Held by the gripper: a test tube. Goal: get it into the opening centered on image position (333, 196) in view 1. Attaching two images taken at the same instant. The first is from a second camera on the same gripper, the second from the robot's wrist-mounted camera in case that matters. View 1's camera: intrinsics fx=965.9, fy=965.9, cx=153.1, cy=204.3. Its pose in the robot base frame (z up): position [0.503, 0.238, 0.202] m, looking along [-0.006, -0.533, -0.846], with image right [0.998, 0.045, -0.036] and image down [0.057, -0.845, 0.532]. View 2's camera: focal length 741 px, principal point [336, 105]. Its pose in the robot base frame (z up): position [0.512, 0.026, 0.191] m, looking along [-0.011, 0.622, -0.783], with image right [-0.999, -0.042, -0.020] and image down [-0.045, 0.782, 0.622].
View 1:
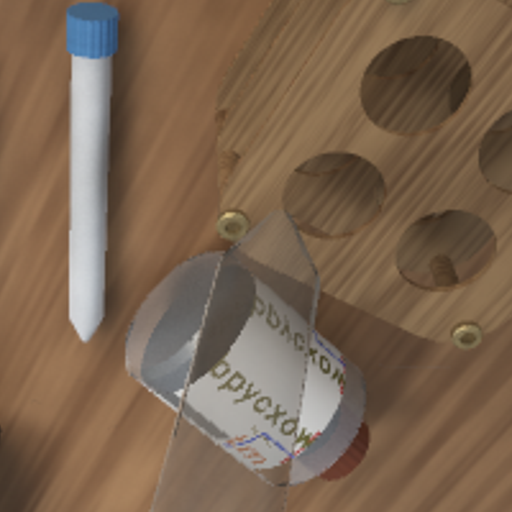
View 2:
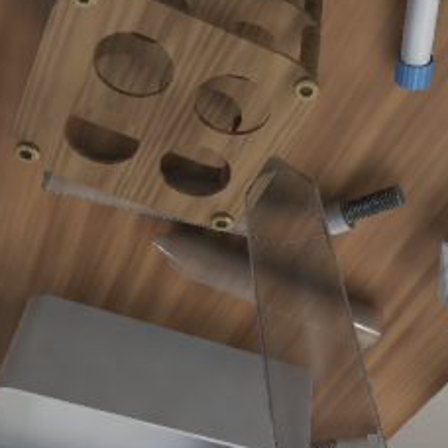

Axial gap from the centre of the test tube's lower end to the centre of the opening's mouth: 15.6 mm
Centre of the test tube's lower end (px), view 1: [280, 219]

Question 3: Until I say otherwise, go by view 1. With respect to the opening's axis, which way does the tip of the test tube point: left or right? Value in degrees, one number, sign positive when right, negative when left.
+13

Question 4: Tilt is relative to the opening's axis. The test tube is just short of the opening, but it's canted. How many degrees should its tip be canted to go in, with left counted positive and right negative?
+13°
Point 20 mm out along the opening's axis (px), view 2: [221, 159]

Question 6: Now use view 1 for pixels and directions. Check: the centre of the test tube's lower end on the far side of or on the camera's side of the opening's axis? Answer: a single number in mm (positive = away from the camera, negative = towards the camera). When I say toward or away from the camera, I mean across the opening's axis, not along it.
-7.4

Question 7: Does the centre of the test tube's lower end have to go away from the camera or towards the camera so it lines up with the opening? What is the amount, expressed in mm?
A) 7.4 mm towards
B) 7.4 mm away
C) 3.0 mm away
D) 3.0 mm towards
B
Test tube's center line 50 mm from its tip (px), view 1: [229, 457]
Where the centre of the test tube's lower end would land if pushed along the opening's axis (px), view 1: [274, 173]
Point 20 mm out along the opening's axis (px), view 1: [348, 258]
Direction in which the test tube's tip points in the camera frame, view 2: [-0.18, -0.50, 0.85]
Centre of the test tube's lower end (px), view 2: [274, 162]
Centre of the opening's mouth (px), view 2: [232, 105]
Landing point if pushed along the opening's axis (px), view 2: [279, 121]

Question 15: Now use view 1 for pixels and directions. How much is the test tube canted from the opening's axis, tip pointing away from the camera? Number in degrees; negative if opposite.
-5

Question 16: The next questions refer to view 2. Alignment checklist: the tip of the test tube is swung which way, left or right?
left

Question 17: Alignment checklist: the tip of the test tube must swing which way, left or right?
right
